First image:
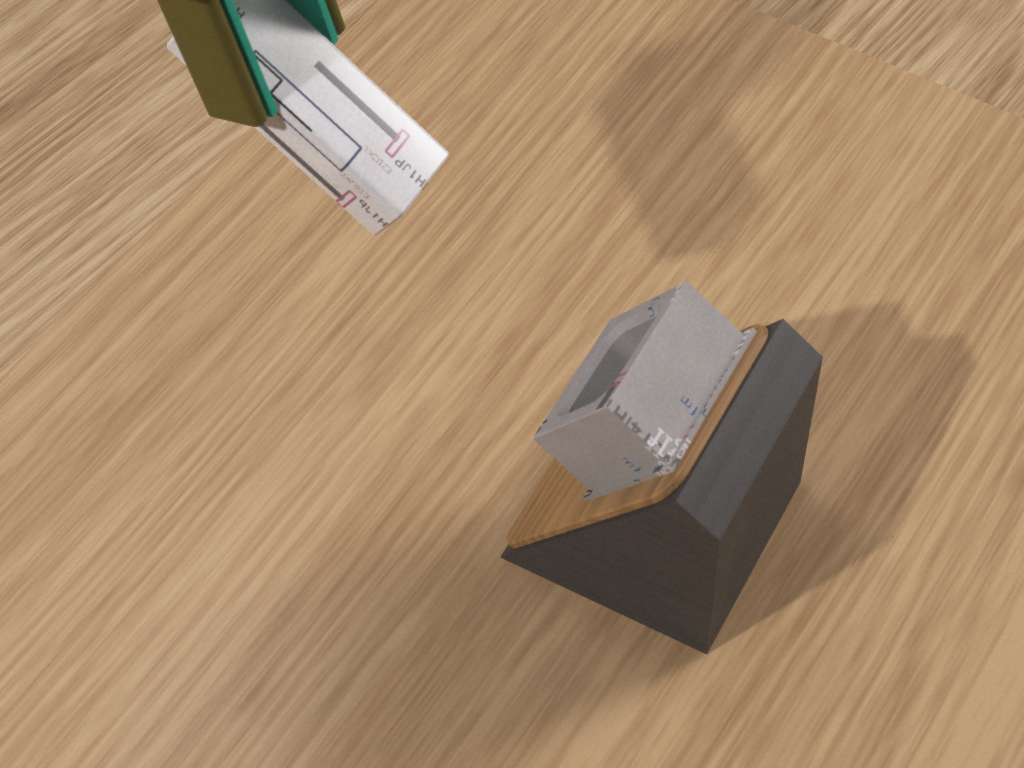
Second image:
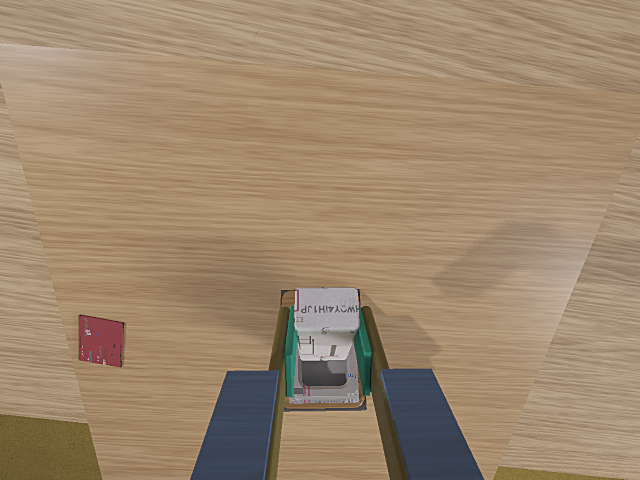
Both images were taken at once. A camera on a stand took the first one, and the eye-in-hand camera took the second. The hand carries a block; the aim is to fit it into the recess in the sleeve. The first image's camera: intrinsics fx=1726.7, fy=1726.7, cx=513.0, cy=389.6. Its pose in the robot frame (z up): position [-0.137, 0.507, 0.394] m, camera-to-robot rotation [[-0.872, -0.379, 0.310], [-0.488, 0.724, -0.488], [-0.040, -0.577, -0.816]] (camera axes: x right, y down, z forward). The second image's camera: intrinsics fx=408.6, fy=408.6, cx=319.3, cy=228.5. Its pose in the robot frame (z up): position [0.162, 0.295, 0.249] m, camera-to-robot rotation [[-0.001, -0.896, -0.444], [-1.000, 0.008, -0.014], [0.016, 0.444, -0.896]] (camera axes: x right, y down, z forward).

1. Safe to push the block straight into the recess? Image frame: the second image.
Yes. It's lined up and straight, so slide it straight in.

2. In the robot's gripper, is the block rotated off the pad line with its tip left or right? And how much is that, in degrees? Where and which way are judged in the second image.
0 degrees

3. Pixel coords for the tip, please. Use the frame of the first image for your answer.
(412, 195)

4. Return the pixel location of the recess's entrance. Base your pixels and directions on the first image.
(608, 360)

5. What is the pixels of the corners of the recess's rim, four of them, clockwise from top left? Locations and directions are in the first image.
(611, 329), (659, 306), (604, 392), (557, 413)

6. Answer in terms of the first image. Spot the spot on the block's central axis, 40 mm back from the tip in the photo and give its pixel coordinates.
(281, 75)

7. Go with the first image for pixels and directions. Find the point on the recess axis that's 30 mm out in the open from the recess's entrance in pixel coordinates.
(517, 276)

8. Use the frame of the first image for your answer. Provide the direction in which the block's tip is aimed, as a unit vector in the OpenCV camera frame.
[0.72, 0.65, 0.23]

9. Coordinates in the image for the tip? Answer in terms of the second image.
(323, 344)

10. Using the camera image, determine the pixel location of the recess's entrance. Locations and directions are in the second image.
(324, 367)

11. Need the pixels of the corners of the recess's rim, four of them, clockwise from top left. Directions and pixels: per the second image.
(301, 350), (346, 349), (348, 385), (301, 385)

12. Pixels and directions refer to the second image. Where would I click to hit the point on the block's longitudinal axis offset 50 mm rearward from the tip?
(325, 317)

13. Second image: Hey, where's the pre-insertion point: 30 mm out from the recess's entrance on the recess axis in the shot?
(325, 359)

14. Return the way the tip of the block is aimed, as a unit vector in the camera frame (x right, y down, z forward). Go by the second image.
[-0.01, 0.46, 0.89]

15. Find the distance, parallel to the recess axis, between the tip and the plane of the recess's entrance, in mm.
60.9 mm

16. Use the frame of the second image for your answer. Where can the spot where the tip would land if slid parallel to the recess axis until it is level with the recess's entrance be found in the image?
(321, 364)

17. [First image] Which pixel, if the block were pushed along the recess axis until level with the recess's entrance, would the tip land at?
(600, 367)
